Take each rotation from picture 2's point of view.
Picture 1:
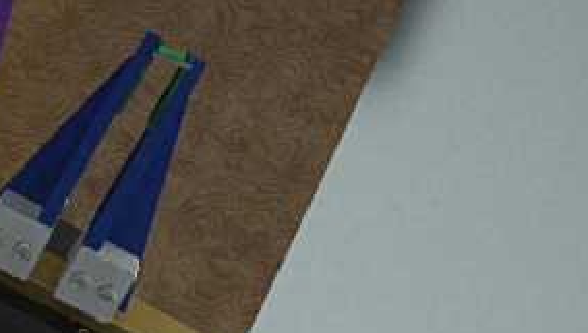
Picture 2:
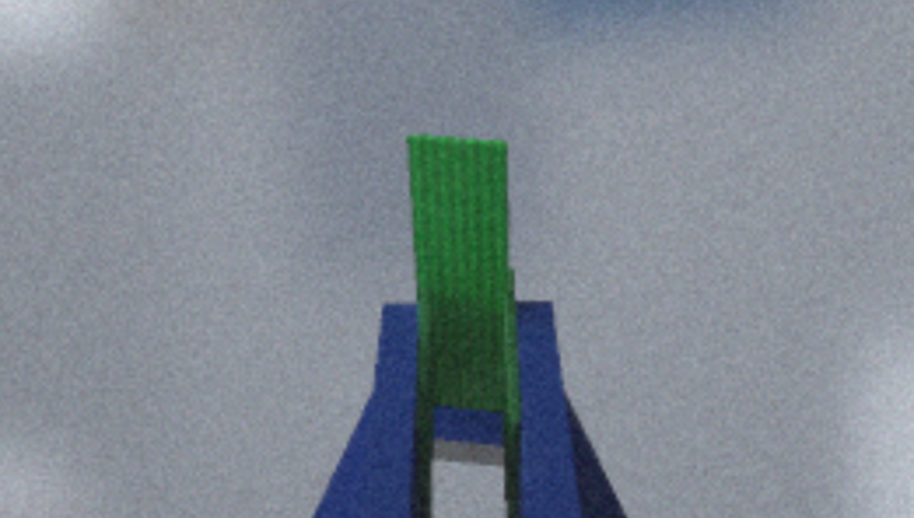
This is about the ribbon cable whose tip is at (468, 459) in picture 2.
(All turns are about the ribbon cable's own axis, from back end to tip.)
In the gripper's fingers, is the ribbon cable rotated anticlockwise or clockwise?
clockwise

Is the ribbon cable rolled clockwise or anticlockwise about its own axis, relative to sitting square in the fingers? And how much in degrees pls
clockwise, 10°

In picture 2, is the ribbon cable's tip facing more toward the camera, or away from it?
away
